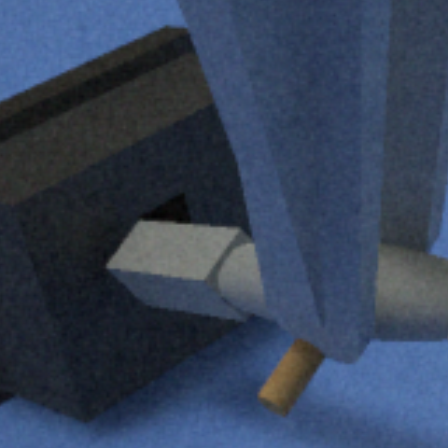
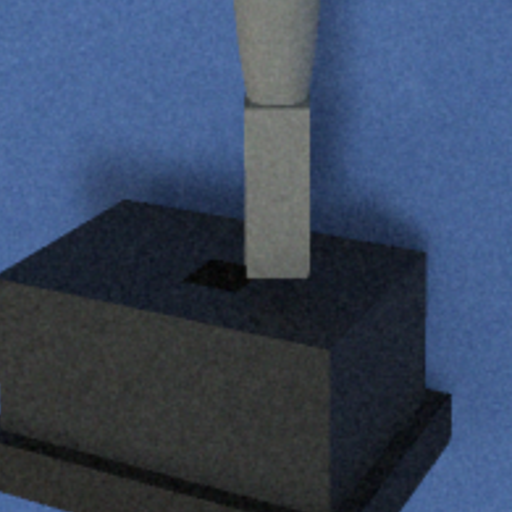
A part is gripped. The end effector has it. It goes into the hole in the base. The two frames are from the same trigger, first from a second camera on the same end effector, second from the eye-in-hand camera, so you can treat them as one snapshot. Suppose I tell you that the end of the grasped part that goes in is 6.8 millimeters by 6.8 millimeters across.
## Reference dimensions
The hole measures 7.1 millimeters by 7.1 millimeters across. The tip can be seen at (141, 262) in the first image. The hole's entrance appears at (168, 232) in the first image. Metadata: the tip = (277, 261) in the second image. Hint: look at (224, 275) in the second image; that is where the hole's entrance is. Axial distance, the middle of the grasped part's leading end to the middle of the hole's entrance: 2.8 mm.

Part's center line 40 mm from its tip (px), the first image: (361, 290)
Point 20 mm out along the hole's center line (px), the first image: (286, 260)
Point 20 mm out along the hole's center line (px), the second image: (220, 104)
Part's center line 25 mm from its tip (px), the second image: (277, 54)
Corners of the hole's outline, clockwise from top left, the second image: (180, 281), (212, 258), (266, 269), (237, 292)
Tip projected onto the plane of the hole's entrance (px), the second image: (278, 284)
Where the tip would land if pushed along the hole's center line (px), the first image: (126, 258)

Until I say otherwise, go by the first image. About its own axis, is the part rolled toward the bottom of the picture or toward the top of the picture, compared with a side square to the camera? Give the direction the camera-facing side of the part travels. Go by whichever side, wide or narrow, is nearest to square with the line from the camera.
Up

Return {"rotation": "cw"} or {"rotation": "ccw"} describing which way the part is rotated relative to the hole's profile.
{"rotation": "ccw"}

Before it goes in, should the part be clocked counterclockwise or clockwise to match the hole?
clockwise

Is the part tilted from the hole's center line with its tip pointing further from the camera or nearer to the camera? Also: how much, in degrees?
Further, 9 degrees

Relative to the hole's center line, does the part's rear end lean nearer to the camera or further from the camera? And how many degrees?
Nearer, 9 degrees

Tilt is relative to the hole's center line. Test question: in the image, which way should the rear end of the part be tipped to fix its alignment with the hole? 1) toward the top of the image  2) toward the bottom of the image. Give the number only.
2

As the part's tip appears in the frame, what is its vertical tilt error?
Tip tilted down

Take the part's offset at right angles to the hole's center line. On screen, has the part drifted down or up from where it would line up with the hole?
Down

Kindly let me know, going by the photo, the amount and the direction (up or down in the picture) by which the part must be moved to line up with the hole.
Up, 4.1 mm

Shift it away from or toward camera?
Away

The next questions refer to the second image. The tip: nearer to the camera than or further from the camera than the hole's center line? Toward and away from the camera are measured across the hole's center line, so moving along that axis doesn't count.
Nearer
